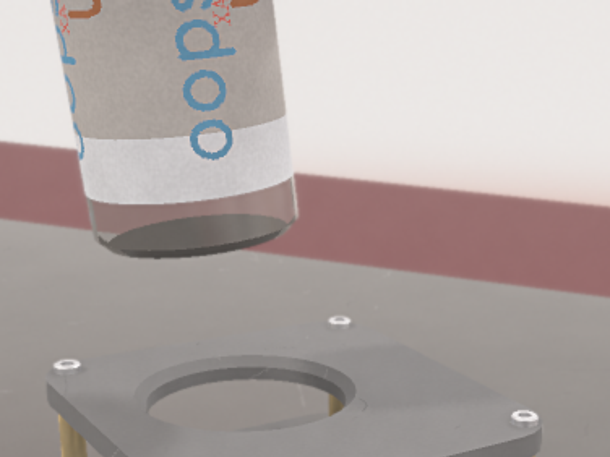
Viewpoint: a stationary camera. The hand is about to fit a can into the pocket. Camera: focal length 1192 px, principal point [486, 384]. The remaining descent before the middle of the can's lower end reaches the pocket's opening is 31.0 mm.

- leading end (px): [199, 234]
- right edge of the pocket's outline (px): [345, 387]
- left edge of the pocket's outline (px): [145, 393]
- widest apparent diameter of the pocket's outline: 200 px
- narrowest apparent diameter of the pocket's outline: 69 px
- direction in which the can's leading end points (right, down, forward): [0.06, 0.93, 0.36]
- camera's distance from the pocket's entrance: 23.8 cm
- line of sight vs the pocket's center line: 69°
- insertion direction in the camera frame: [-0.05, 0.94, 0.34]
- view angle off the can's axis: 77°
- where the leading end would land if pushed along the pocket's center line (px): [205, 390]
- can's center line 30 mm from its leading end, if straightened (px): [192, 69]

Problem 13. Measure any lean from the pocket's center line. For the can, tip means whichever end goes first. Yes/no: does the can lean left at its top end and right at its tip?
yes

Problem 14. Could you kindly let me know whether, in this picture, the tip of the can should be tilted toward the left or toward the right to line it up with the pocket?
The tip should be tilted toward the left.
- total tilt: 6°
